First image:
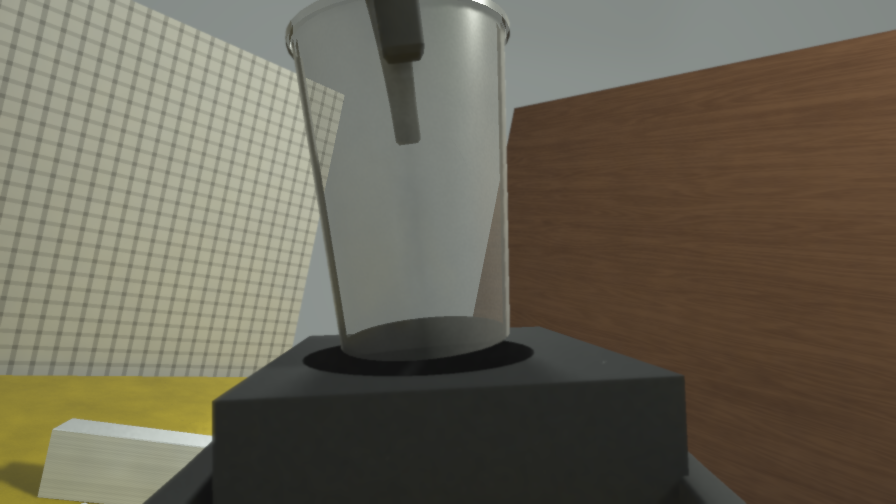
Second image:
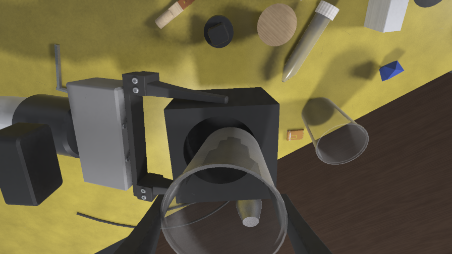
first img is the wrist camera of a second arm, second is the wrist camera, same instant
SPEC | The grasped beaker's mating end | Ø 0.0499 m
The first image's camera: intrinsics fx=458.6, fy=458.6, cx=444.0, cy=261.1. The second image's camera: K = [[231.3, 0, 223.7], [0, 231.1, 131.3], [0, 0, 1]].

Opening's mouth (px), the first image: [419, 351]
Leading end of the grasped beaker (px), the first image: [426, 335]
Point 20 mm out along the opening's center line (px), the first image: [418, 280]
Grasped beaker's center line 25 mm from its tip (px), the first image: [418, 252]
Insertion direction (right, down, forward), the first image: [0.03, 1.00, -0.03]
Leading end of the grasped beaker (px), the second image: [230, 155]
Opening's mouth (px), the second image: [220, 151]
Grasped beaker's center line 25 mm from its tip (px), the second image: [229, 168]
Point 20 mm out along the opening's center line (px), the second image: [220, 163]
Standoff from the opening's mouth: 3.3 mm
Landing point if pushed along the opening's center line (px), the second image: [230, 154]
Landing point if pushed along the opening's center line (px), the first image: [426, 346]

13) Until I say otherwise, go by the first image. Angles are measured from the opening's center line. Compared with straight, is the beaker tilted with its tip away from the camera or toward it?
It's tilted with its tip away from the camera.

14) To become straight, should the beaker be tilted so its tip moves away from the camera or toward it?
It should be tilted so its tip moves toward the camera.

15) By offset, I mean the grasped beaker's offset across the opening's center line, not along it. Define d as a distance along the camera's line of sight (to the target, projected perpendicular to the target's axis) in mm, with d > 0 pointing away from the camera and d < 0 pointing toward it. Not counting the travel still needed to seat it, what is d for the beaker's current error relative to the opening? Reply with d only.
8.6

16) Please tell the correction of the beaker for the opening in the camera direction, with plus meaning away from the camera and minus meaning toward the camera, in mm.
-8.6 mm

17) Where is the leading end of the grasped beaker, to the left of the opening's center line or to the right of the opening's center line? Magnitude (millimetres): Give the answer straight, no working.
1.9 mm right

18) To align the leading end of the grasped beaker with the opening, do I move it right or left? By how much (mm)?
1.9 mm left
